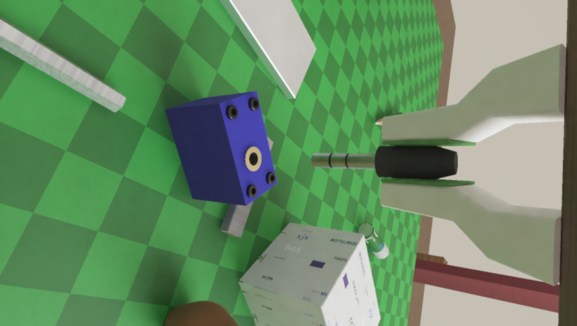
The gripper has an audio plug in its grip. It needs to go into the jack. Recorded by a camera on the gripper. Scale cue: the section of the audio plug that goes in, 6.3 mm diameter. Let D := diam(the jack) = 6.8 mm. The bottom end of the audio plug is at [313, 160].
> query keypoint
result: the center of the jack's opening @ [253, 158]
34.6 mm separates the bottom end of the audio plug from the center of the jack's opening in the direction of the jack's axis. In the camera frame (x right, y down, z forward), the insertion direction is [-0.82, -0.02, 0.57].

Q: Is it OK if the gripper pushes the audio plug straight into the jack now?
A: Yes. It's lined up and straight, so push it straight in.

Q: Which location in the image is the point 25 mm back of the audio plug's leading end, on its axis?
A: [368, 161]

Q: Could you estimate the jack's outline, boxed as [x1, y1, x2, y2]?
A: [249, 152, 258, 165]

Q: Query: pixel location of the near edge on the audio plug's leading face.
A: [310, 160]

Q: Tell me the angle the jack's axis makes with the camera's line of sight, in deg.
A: 49.1

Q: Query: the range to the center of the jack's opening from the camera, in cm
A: 16.9 cm

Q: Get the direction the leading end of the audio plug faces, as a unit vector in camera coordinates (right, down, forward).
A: [-0.82, -0.02, 0.57]

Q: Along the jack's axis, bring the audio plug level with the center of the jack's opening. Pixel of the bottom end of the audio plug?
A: [253, 158]

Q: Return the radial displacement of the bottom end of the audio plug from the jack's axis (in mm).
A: 0.0
